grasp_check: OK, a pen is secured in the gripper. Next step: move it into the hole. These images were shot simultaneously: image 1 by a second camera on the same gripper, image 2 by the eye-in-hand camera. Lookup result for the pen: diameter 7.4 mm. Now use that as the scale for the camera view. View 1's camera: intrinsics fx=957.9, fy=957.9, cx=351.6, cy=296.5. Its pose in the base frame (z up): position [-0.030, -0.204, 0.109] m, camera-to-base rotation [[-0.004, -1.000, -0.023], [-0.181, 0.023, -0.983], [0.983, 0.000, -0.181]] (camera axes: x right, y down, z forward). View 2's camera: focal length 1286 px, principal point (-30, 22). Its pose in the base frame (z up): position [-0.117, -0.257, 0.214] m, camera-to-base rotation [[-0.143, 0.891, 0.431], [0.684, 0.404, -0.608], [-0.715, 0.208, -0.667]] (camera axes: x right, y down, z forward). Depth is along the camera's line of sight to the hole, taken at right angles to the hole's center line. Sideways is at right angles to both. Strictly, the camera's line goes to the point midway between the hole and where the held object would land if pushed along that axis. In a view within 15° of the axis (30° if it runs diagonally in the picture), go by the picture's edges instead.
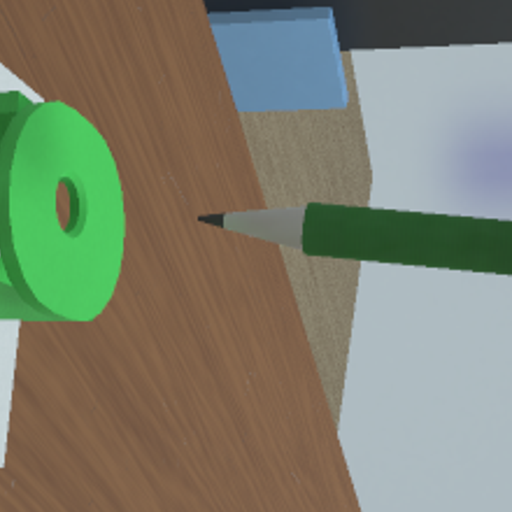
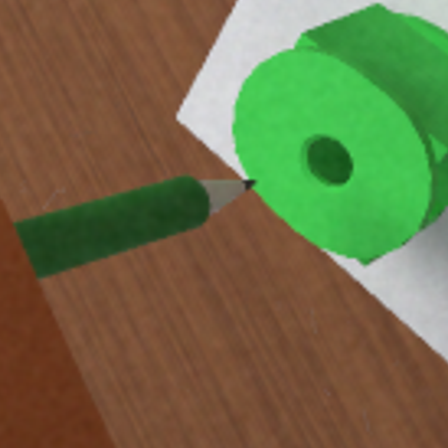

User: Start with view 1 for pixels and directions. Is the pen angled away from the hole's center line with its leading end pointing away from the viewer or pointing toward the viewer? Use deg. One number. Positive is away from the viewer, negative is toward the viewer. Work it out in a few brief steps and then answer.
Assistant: If it were straight, the pen would be seen about 71° from end-on
It's seen about 73° from end-on
Its back end leans 73 - 71 = 2° away from the viewer, so its leading end points toward the viewer
=> -2
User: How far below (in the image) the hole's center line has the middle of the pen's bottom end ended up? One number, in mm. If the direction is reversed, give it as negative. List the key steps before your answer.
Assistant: Leading end at (198, 218), hole at (71, 204)
Gap along the axis ≈ 18.5 mm
Pushed straight in, it lands at (76, 220)
Its miss has a component of 15.8 px toward the bottom of the picture
Scale that way ≈ 6.97 px/mm
Offset = 15.8 / 6.97 = 2.3 mm
=> 2.3
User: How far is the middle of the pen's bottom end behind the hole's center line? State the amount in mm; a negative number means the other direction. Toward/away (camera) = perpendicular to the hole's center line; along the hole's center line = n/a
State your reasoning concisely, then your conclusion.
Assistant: View 1: leading end at (198, 218), hole at (71, 204)
View 2: leading end at (254, 181), hole at (326, 163)
Let g be the gap along the axis, d the offset away from view 1's camera, and s the offset downward in view 1
s ≈ 2.3 mm
In view 1 it looks 17.1 mm out along the axis: 0.89 g + 0.45 d = 17.1
In view 2 it looks -2.5 mm across the axis (down is positive): -0.75 d - 0.66 s = -2.5
Solving: g = 18.6 mm, d = 1.3 mm
=> 1.3
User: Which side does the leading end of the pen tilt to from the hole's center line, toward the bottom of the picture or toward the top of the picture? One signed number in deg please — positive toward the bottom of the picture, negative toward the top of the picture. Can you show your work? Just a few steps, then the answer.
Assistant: Leading end at (198, 218)
30 mm back along its center line: (409, 238)
If it were straight, that would be at (409, 214)
The difference has a component of 23.6 px toward the bottom of the picture
At about 7.33 px/mm, that's 23.6 / 7.33 = 3.2 mm
Its back end leans asin(3.2 / 30) = 6° that way, so its leading end points toward the top of the picture
=> -6
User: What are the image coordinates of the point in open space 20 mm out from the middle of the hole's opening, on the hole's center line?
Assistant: (205, 201)
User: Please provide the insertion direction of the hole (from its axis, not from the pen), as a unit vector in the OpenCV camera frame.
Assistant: [-0.98, 0.00, 0.18]
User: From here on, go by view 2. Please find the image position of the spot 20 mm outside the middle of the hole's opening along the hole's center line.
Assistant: (253, 202)
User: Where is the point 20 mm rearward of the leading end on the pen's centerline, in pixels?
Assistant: (168, 207)
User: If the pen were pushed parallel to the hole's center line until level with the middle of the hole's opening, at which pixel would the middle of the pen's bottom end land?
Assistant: (322, 147)
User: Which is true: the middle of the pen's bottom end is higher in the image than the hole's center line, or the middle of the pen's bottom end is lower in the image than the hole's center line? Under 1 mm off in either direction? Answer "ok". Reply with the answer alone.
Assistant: Higher
